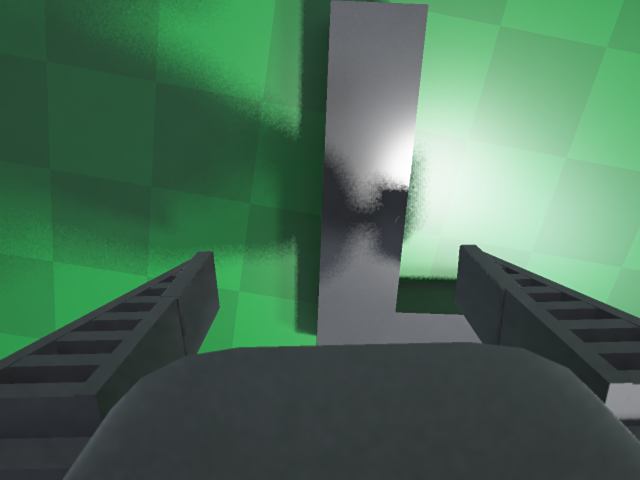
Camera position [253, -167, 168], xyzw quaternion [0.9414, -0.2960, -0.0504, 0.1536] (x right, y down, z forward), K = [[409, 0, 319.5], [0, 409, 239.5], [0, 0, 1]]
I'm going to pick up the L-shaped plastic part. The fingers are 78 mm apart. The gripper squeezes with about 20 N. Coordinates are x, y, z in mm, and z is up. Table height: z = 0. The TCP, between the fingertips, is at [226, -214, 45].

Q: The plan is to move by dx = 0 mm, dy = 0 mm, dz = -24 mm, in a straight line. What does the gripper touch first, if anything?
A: Nothing
